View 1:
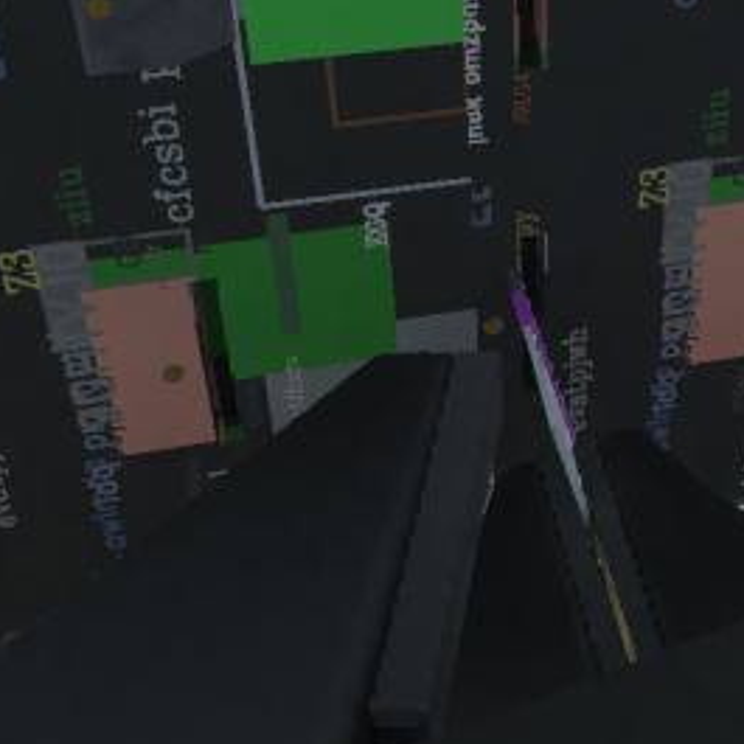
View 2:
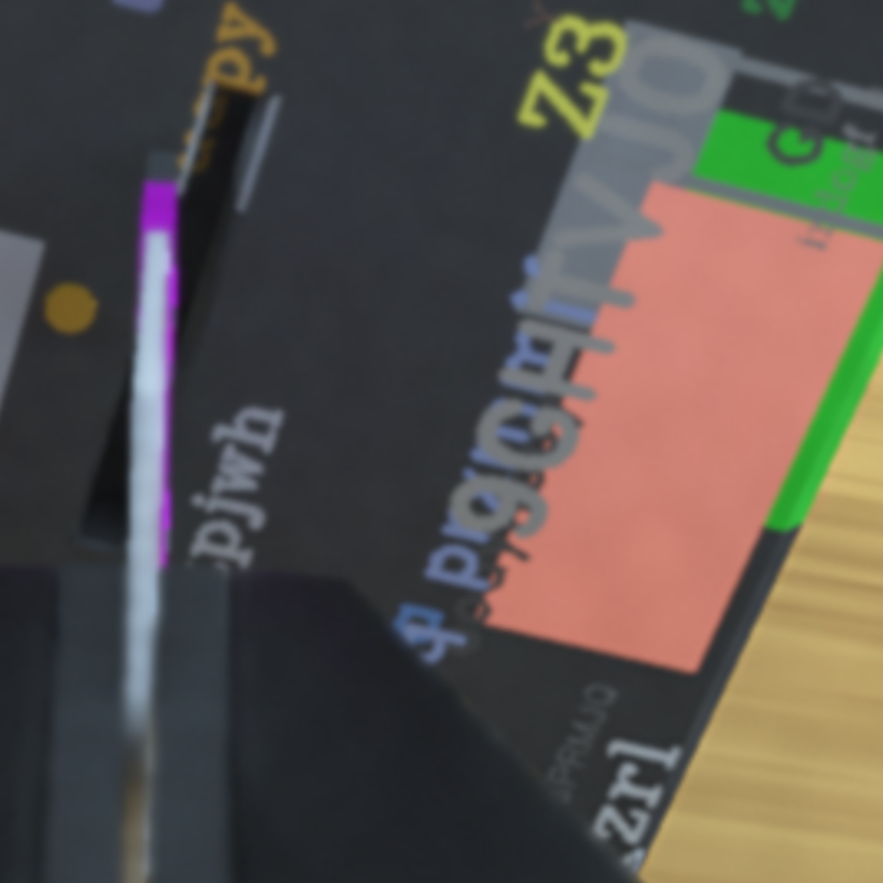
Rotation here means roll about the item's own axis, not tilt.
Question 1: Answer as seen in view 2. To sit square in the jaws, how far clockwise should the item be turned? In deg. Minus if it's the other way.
0

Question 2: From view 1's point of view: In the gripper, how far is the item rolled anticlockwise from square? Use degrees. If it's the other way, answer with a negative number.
0

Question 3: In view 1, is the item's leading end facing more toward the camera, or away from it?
away

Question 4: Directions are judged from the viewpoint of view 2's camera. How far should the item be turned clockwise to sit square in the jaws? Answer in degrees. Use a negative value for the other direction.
0
